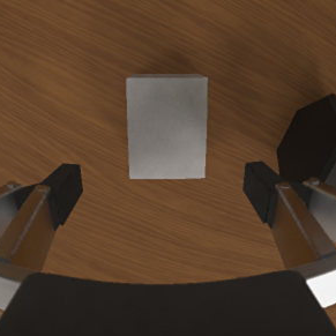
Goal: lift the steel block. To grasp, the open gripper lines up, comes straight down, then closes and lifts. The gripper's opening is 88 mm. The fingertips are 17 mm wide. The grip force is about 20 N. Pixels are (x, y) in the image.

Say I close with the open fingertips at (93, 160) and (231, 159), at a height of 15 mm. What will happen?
It's held firmly, and lifts cleanly.
